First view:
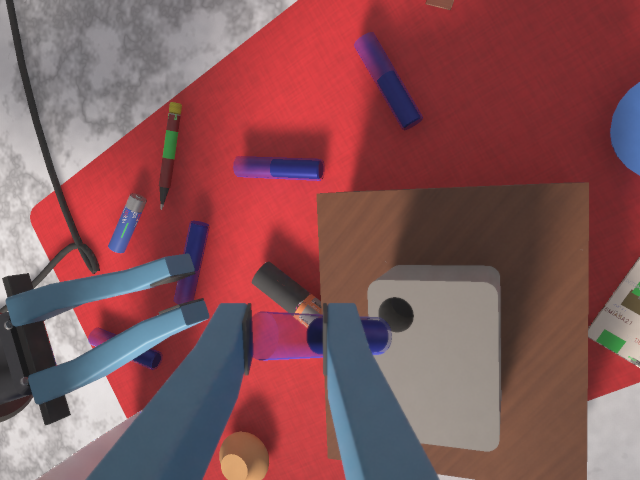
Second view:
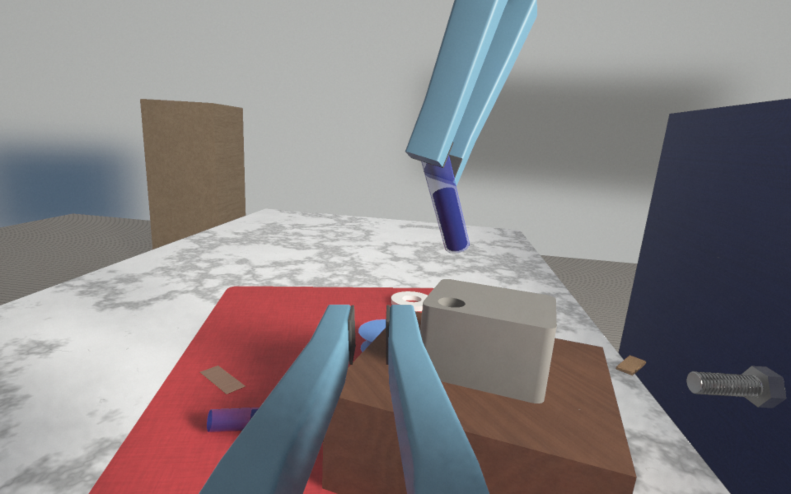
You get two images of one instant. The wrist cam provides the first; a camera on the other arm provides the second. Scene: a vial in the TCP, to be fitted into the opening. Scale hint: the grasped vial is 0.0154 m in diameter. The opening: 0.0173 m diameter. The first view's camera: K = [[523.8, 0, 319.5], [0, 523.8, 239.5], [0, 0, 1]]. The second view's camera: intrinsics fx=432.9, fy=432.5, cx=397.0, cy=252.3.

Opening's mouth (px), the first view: (395, 314)

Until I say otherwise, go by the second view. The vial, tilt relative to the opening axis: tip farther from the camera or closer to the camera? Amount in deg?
18.1° farther

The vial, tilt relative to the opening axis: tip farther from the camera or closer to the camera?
Farther
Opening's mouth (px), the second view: (451, 302)
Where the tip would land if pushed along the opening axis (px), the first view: (395, 315)
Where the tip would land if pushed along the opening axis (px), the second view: (451, 302)
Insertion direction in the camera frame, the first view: [0.34, -0.10, 0.93]
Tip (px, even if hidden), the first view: (377, 335)

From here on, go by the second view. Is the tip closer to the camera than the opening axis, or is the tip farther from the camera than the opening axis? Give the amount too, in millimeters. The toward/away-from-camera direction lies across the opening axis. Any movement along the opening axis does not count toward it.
0 mm
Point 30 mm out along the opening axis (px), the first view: (381, 331)
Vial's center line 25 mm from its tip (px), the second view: (448, 211)
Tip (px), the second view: (457, 247)
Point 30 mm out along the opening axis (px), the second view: (456, 256)
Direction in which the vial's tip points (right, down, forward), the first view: [0.64, 0.14, 0.75]

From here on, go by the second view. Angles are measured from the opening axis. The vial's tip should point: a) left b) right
a
